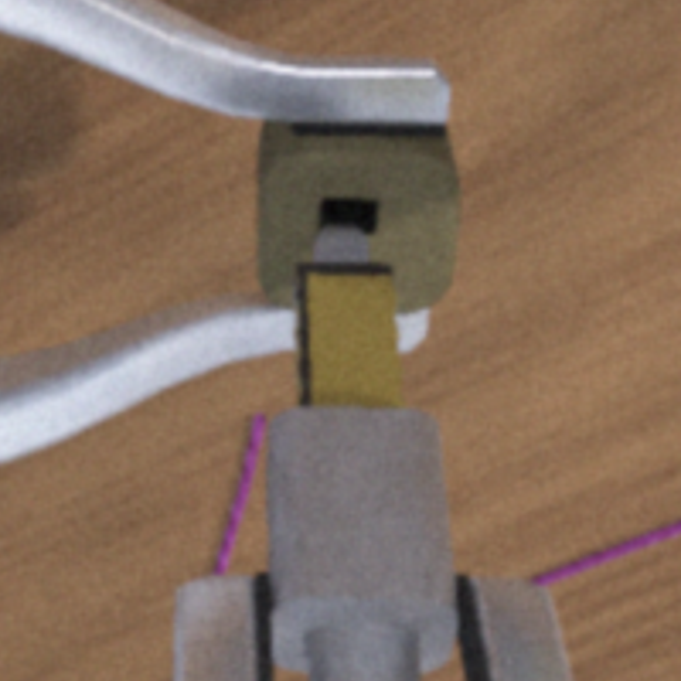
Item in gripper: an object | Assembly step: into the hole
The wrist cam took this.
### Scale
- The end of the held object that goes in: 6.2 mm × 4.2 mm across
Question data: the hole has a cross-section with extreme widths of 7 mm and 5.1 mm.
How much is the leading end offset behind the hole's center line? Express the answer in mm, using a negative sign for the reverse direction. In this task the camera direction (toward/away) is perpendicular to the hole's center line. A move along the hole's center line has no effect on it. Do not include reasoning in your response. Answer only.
0
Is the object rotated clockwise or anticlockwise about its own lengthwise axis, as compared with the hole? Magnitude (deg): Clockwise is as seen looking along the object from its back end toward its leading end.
0°
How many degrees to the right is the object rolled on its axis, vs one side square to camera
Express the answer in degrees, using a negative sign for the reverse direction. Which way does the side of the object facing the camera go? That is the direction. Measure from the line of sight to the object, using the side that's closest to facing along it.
6
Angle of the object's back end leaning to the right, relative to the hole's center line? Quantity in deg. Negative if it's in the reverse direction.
-2
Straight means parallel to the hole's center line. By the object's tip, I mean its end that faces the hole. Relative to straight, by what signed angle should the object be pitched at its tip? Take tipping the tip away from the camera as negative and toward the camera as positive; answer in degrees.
-15°
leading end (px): (339, 233)
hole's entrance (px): (348, 216)
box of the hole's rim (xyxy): [317, 197, 379, 235]
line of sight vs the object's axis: 46°
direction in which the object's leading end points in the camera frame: [0.02, -0.74, 0.67]
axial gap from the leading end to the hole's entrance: 4 mm
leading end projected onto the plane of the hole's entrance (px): (337, 215)
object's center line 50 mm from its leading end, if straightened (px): (365, 518)
